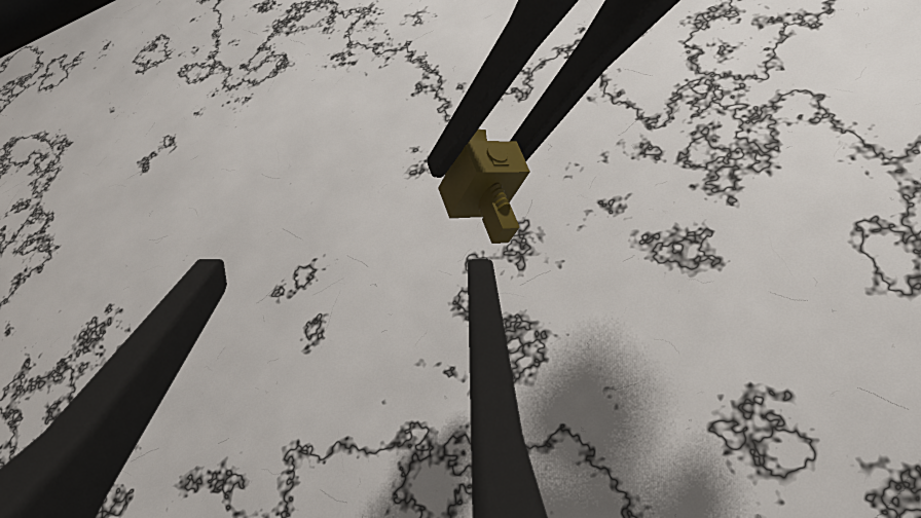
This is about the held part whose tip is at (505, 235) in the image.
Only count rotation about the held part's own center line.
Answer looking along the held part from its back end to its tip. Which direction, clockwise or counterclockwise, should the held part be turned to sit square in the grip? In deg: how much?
counterclockwise, 9.4°
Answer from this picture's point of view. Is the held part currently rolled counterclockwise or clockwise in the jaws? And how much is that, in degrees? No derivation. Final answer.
counterclockwise, 9.4°
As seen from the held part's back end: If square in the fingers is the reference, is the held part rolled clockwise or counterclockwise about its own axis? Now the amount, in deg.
clockwise, 9.4°
